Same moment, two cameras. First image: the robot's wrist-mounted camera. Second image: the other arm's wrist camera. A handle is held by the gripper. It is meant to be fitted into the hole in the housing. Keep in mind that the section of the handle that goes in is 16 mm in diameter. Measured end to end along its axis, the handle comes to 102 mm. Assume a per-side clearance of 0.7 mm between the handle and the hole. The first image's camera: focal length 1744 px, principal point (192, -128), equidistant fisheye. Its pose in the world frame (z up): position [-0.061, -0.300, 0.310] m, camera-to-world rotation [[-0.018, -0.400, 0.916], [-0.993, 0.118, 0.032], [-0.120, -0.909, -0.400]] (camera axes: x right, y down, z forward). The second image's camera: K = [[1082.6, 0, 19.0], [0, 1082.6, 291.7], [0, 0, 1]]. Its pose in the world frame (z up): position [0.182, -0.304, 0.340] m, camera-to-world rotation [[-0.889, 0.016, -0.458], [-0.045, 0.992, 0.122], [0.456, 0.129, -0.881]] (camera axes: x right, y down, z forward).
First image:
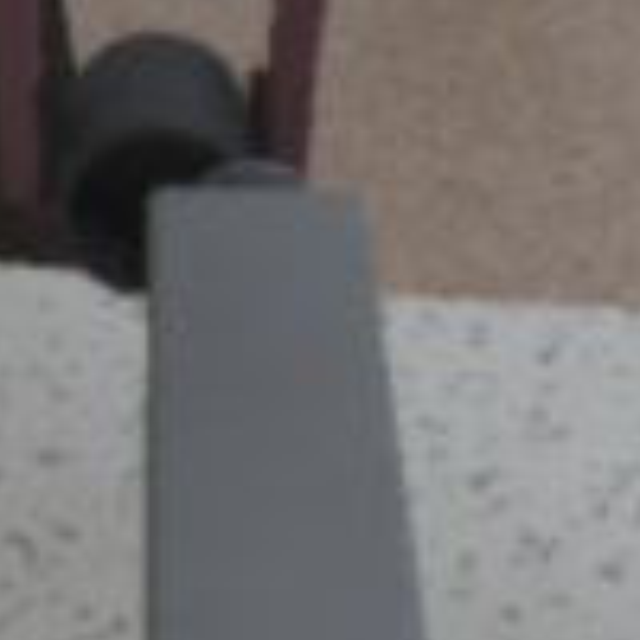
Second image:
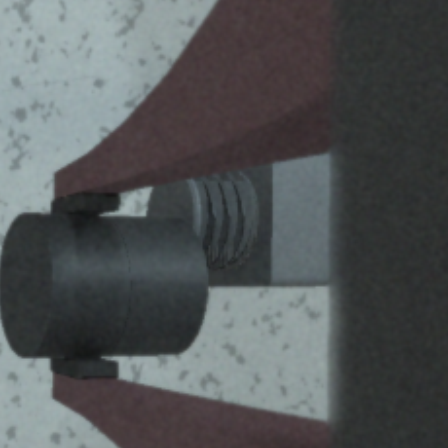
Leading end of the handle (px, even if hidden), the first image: (252, 224)
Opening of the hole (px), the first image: (151, 214)
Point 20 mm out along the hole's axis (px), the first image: (147, 319)
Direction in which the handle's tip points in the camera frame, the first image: [0.00, -0.31, 0.95]
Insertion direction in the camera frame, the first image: [0.00, -0.31, 0.95]
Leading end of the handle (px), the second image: (168, 217)
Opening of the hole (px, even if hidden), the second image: (171, 286)
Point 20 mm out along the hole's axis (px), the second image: (283, 287)
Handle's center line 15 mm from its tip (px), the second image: (253, 220)
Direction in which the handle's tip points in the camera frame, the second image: [-0.93, 0.00, -0.37]
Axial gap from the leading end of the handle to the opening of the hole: 0.2 mm
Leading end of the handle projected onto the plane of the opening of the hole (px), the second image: (168, 217)
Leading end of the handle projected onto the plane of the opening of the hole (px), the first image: (251, 224)

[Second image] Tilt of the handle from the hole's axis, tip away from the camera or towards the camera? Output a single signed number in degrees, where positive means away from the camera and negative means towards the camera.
0.0

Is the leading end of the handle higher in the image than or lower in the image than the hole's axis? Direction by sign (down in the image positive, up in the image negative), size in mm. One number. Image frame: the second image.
-10.3

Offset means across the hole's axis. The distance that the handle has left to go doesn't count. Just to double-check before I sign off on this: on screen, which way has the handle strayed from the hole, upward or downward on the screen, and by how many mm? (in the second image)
Upward, 10.3 mm

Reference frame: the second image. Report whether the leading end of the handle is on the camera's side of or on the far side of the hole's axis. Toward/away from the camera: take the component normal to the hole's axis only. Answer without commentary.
Far side

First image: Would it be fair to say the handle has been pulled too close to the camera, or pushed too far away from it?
pushed
